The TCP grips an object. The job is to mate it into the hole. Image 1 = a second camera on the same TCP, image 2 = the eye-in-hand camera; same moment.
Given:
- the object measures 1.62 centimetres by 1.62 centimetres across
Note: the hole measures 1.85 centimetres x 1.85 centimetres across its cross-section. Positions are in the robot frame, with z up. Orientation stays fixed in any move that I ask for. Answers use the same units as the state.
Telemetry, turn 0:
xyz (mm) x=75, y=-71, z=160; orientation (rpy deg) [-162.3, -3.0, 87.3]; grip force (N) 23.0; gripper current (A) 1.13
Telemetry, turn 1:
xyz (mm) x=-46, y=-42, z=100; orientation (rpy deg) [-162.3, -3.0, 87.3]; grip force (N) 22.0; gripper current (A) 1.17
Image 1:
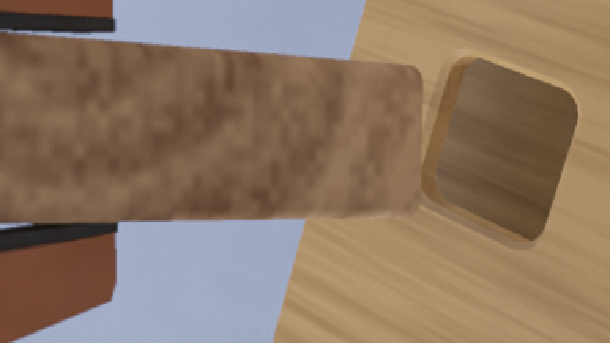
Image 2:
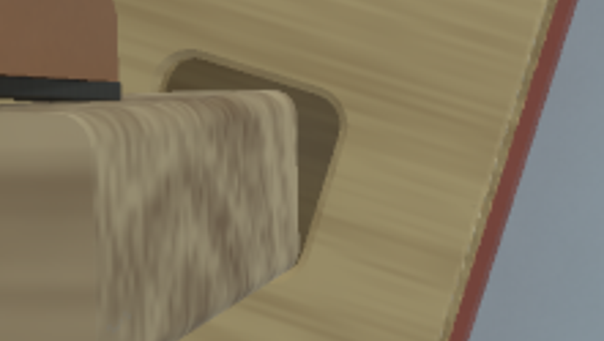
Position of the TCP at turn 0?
x=75, y=-71, z=160
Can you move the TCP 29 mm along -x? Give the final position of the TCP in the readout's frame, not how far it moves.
x=-75, y=-42, z=100
